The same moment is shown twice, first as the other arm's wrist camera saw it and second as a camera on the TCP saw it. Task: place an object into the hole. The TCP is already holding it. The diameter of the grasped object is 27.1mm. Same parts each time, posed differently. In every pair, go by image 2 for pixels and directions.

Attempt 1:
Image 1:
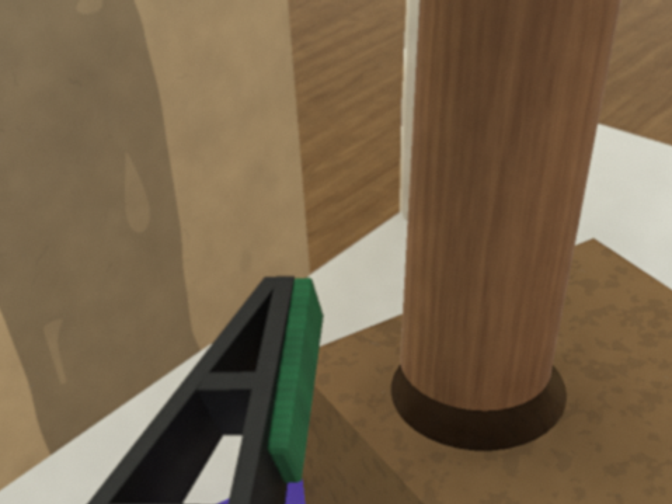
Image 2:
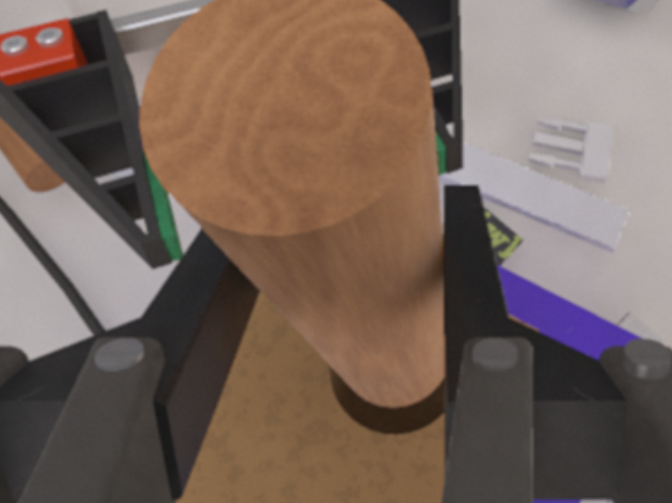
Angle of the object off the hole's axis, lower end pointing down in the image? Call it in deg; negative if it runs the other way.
-3

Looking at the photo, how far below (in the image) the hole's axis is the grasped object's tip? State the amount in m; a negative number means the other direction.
-0.002

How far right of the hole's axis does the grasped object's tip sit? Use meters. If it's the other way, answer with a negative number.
0.000
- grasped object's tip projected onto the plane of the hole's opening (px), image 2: (396, 356)
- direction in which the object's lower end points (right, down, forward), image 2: [0.03, 0.39, 0.92]

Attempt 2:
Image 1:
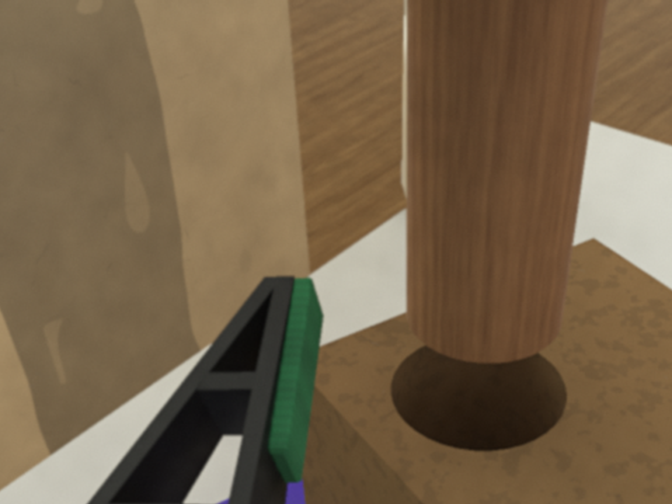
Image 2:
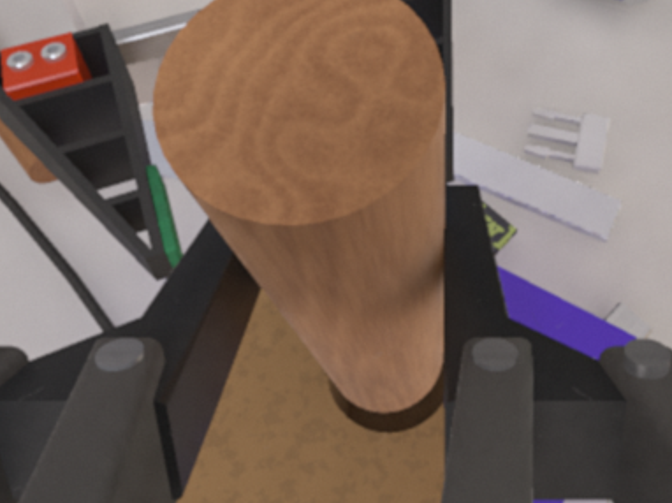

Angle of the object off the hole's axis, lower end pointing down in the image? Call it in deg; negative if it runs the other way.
0

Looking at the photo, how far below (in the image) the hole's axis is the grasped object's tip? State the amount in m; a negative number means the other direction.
0.000

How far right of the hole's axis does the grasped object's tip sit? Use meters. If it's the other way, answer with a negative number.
0.000
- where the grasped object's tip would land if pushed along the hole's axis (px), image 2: (390, 366)
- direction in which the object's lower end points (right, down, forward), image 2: [0.00, 0.41, 0.91]

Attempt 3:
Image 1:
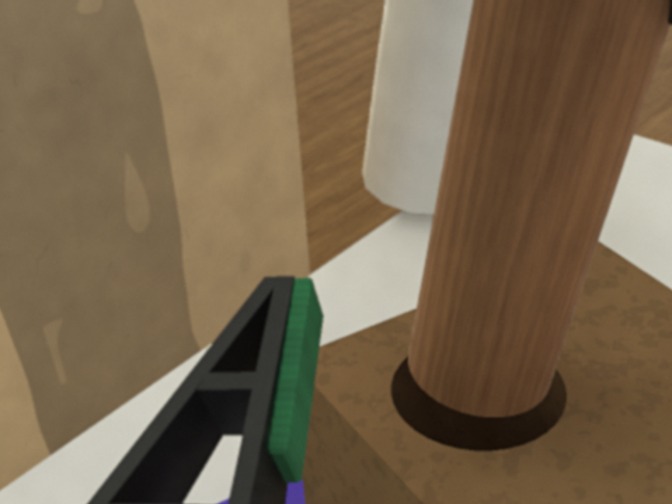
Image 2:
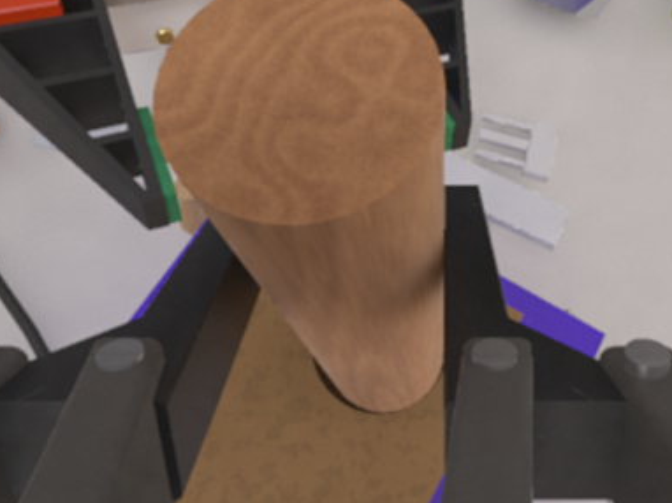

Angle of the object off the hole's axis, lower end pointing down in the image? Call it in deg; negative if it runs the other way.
-2

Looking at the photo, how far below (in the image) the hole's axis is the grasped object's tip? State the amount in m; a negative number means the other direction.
0.003

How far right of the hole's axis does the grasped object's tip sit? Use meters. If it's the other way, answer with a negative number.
0.001
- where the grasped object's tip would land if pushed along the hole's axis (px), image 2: (384, 356)
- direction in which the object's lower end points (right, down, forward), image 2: [0.00, 0.41, 0.91]

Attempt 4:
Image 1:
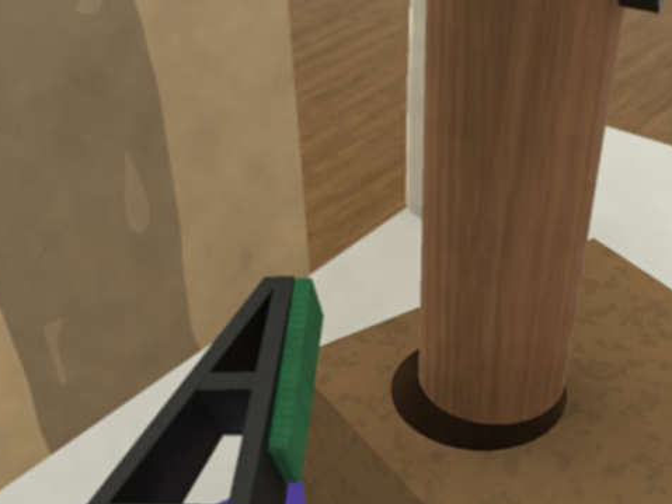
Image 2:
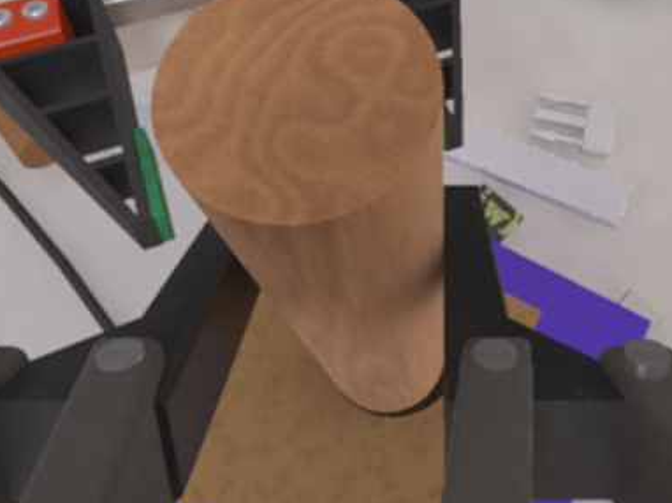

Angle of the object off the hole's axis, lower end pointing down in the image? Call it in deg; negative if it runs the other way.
0

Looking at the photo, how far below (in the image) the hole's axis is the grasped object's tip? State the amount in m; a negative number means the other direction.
0.002

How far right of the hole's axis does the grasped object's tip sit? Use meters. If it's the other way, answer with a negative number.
-0.002
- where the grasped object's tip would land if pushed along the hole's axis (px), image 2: (387, 355)
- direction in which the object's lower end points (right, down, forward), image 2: [0.00, 0.41, 0.91]

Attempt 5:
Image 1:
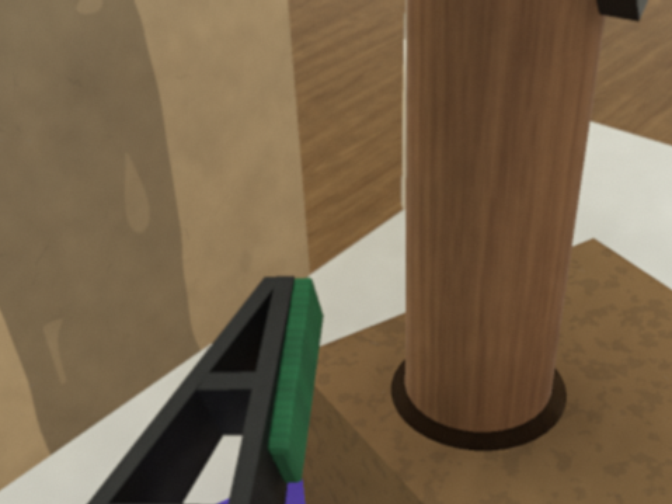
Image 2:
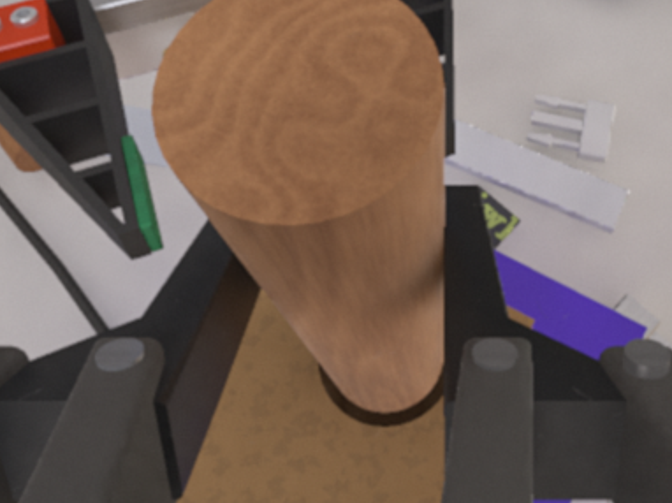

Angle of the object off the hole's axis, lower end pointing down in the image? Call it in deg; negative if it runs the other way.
0

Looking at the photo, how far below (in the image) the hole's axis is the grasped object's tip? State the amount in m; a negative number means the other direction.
0.000

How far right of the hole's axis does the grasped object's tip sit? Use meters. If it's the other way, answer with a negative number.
0.000
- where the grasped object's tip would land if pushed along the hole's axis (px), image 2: (387, 354)
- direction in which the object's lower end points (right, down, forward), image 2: [0.00, 0.41, 0.91]

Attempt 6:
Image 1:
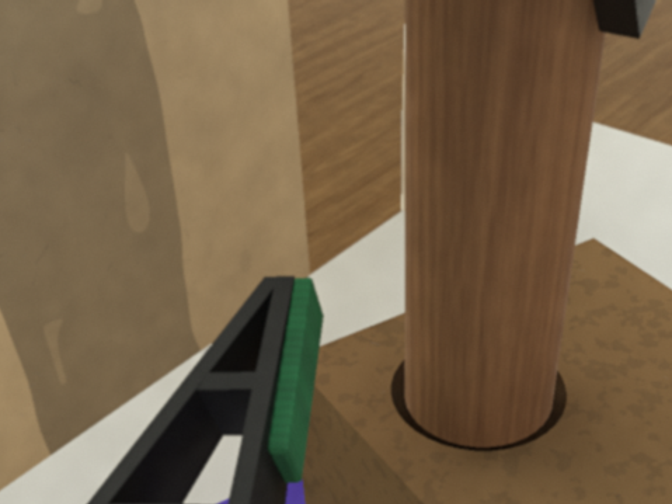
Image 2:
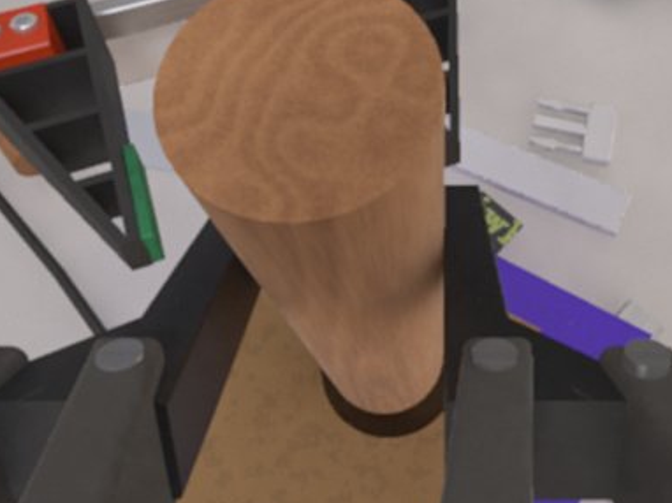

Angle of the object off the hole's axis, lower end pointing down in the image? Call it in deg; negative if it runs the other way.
0

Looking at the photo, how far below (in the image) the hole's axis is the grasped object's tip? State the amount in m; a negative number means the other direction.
-0.002

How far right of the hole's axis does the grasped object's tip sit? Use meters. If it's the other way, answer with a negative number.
-0.001
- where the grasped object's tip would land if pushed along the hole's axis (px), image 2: (386, 355)
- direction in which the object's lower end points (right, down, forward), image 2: [0.00, 0.41, 0.91]
